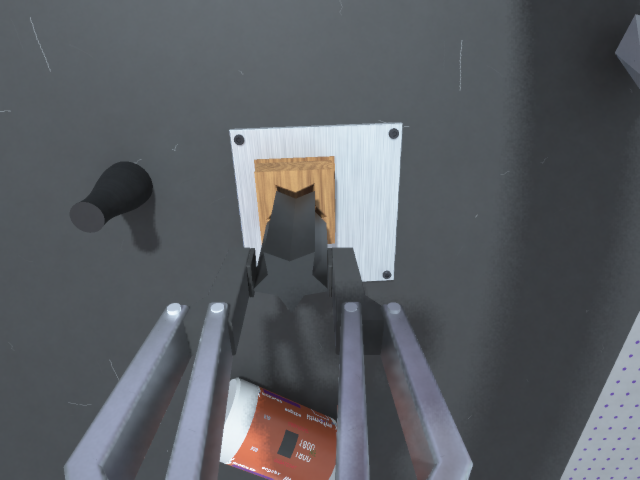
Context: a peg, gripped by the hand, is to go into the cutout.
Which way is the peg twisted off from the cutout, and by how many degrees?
Clockwise, 2°

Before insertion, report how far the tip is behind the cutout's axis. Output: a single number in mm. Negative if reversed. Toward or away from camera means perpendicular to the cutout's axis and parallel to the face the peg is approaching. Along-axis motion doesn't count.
-1.7

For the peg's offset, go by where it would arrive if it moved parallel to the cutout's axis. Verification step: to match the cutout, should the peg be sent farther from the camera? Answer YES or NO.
YES

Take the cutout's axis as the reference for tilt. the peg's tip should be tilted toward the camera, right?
no

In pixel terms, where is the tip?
[296, 214]

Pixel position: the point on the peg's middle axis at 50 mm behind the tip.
[291, 263]

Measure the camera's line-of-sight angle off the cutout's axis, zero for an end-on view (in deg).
21°

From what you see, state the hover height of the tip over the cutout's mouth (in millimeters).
12.3 mm

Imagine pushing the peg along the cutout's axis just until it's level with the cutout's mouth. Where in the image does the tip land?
[296, 206]
